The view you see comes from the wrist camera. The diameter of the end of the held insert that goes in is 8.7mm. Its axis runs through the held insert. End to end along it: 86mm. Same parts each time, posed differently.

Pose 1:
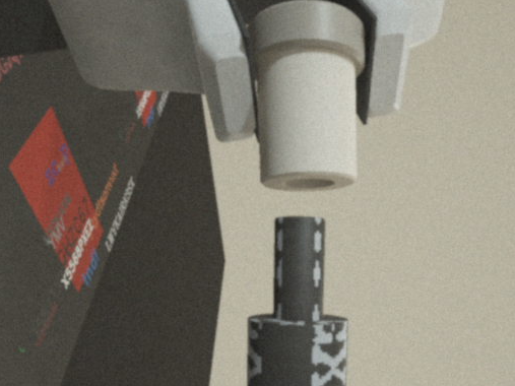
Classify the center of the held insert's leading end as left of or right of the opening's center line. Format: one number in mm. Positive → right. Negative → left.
-1.5

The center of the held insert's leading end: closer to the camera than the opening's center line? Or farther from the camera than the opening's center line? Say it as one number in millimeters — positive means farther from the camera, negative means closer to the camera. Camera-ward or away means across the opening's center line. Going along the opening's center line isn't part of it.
0.0

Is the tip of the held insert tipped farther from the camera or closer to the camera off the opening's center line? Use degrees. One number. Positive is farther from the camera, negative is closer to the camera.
0
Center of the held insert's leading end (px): x=300, y=218

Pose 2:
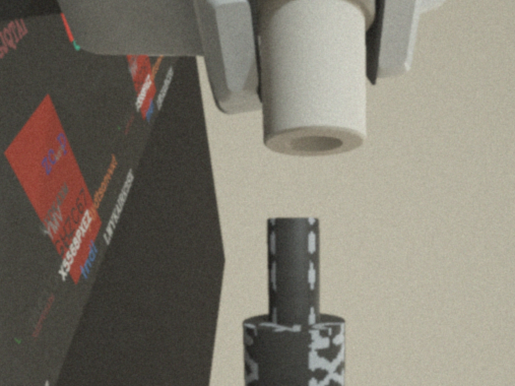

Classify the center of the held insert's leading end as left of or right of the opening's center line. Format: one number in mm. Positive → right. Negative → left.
-3.7

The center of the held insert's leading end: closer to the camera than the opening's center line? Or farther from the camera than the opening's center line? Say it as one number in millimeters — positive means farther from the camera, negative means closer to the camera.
1.4

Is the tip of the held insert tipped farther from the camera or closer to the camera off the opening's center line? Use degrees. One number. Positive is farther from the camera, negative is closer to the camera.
-4
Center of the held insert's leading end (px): x=293, y=218
